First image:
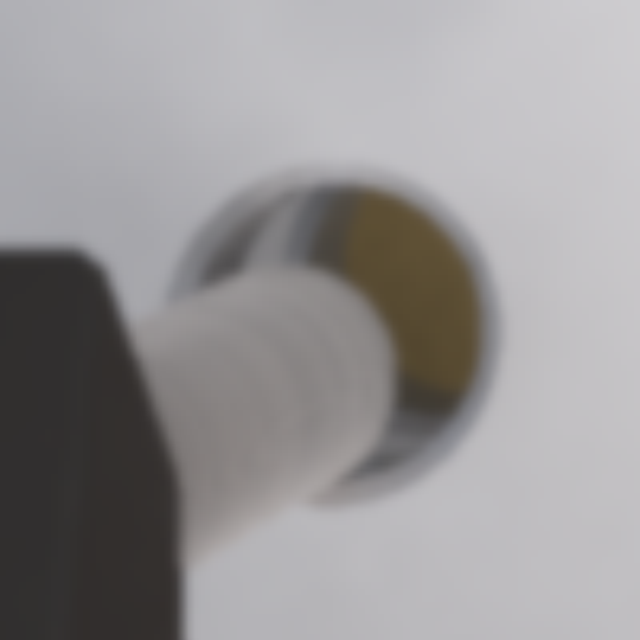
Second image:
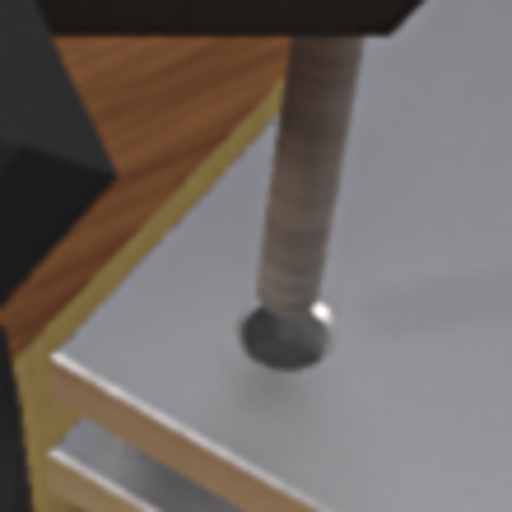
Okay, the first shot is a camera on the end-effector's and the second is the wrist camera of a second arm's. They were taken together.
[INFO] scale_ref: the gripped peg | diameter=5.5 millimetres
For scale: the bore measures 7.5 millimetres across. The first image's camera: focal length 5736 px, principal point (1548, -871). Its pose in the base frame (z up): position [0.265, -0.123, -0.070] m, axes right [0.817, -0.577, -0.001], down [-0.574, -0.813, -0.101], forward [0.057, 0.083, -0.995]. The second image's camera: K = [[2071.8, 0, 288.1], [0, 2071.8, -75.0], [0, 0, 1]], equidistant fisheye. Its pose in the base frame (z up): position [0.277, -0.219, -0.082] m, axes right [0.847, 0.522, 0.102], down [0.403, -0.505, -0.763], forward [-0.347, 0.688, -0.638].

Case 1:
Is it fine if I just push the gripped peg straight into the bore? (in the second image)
Yes. It's lined up and straight, so slide it straight in.
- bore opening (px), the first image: (331, 334)
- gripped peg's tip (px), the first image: (282, 379)
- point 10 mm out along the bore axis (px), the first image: (242, 379)
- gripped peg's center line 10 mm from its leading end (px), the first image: (185, 430)
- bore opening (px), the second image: (286, 331)
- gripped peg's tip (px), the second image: (287, 290)
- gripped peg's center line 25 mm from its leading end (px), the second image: (322, 73)
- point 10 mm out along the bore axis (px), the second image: (299, 254)
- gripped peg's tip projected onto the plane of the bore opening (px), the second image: (281, 332)
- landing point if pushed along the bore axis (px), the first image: (331, 354)
